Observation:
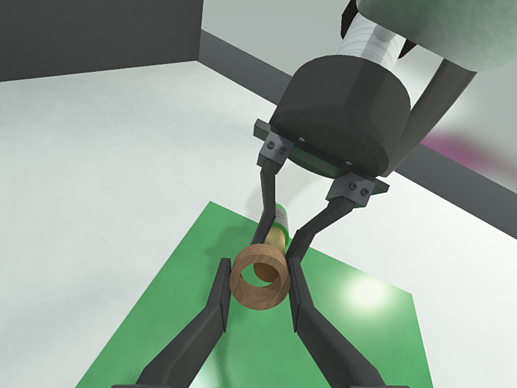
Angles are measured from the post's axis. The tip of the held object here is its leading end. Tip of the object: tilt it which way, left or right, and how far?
5° to the right
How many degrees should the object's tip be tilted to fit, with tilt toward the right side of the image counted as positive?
5°
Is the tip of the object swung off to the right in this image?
No.
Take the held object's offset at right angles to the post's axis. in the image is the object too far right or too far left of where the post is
too far left
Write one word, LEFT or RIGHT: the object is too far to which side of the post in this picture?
LEFT
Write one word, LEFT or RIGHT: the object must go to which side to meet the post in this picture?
RIGHT
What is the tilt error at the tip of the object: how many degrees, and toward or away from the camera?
3° away from the camera
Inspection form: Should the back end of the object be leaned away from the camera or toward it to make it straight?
The back end should be leaned 3° away from the camera.
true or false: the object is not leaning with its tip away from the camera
false
